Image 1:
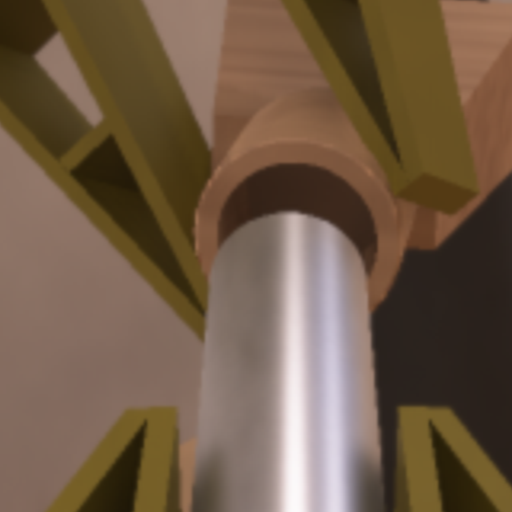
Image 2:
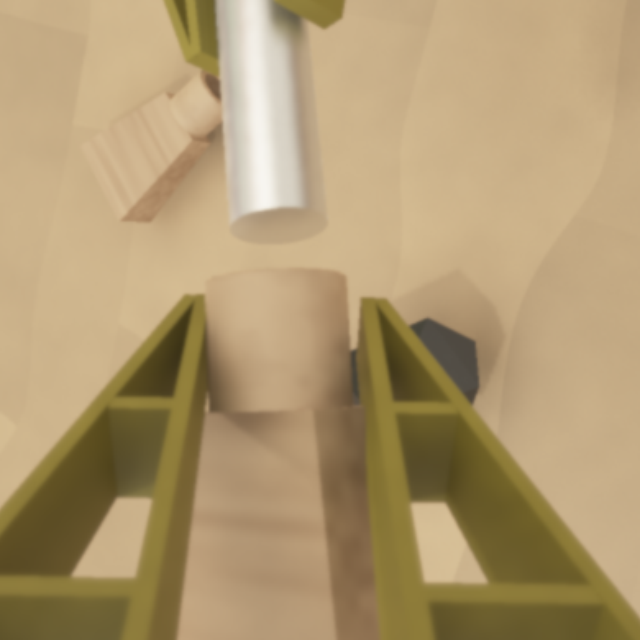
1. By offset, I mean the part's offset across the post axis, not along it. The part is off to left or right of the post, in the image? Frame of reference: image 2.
Left

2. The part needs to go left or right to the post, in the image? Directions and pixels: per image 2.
Right

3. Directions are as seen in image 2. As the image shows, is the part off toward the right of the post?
No

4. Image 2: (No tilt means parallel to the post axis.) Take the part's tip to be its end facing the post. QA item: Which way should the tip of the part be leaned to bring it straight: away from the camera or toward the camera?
The tip should be leaned 11° away from the camera.

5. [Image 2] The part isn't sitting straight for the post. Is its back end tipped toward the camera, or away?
Away

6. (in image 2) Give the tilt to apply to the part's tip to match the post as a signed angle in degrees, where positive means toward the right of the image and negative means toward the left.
-2°

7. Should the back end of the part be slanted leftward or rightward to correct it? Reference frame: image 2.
It should be slanted rightward.
